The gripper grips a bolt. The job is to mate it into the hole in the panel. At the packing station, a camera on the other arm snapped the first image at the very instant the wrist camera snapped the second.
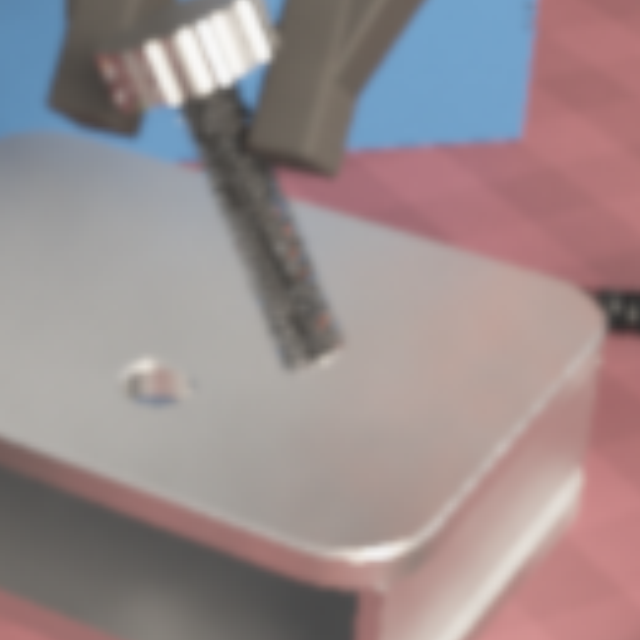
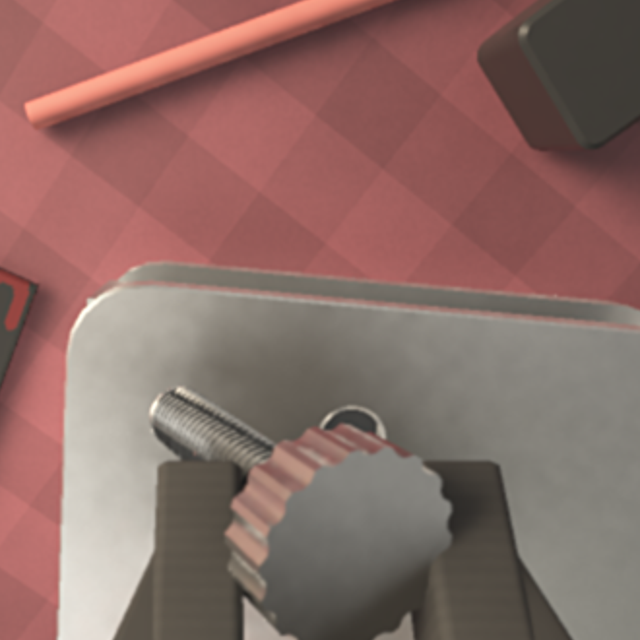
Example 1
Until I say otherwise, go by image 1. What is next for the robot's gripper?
Swing the bolt's tail end 24° right and 13° to the near side, pivoting on its tip. Shift the bolt 19 mm left and 17 mm to the far side. Then push it straight in.
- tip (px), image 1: (314, 356)
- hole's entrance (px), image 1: (156, 383)
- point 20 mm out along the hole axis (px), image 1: (158, 245)
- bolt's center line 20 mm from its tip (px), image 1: (250, 200)
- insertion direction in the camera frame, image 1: [0.01, 0.81, 0.58]
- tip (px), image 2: (177, 415)
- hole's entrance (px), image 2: (351, 438)
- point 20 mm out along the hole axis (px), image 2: (368, 488)
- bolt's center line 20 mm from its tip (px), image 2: (245, 467)
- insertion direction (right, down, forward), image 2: [0.07, -0.32, 0.95]
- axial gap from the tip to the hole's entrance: 16 mm
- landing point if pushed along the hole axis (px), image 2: (186, 384)
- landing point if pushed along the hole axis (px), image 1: (307, 467)
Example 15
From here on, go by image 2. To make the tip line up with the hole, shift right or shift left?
right
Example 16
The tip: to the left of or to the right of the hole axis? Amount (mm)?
23 mm left
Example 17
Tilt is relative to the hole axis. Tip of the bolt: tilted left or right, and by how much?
Left by 26°
